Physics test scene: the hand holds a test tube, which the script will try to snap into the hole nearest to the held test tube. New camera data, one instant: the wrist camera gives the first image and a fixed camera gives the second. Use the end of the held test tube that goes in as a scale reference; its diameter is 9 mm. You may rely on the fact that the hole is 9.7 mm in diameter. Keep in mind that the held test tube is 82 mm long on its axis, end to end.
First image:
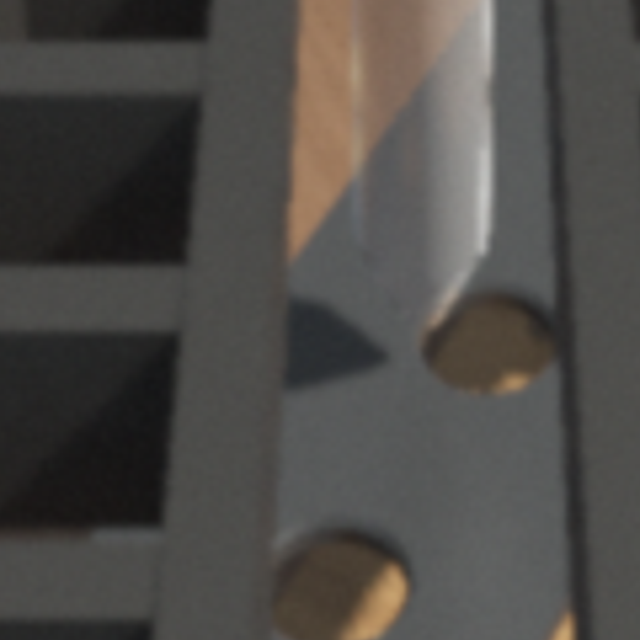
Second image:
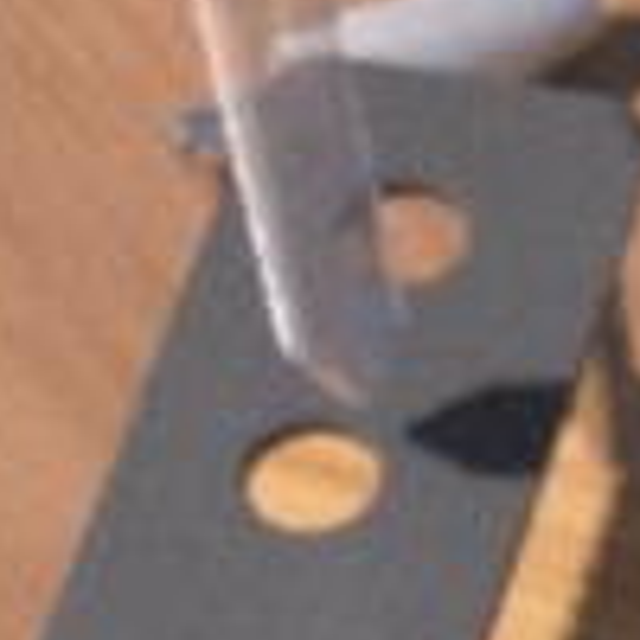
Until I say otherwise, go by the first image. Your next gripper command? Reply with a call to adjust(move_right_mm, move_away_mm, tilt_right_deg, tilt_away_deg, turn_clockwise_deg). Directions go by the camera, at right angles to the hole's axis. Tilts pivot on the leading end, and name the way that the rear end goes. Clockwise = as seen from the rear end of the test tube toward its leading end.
adjust(4.5, 2.3, -3, 0, 0)
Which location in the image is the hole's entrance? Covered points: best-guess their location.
(486, 336)
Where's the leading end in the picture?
(421, 318)
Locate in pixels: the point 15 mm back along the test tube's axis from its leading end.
(421, 161)
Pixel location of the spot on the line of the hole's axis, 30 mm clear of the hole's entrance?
(470, 17)
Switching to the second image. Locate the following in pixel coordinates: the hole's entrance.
(311, 470)
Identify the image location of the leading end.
(359, 392)
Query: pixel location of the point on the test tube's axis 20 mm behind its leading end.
(317, 215)
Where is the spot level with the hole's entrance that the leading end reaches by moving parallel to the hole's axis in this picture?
(365, 432)
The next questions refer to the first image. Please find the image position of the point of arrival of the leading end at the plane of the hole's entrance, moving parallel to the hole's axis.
(424, 364)
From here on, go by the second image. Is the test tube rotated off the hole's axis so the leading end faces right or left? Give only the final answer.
Right
